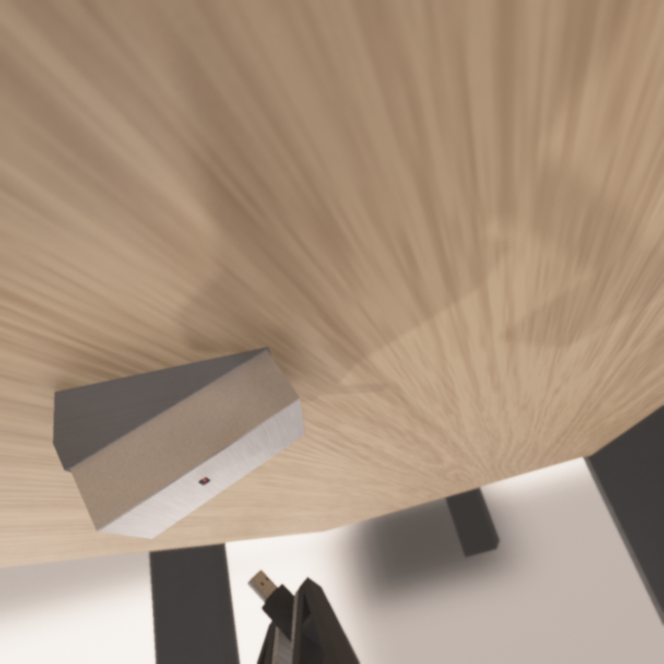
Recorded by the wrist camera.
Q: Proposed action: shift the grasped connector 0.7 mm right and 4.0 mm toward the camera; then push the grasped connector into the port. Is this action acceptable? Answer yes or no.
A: No. That move goes the wrong way. Tilt the grasped connector's back end 13° left, pivoting on its tip. Roll it 23° clockwise, as seen from its back end. Move the grasped connector 0.7 mm right and 4.0 mm away from the camera. Then guide it straight in.
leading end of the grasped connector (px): (253, 576)
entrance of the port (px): (204, 481)
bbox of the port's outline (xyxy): [198, 476, 210, 485]
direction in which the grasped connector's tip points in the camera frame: [-0.75, -0.60, 0.28]
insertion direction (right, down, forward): [-0.57, -0.73, 0.37]
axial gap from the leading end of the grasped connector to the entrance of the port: 31.9 mm
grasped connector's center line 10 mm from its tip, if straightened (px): (272, 609)
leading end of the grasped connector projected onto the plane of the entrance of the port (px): (201, 479)
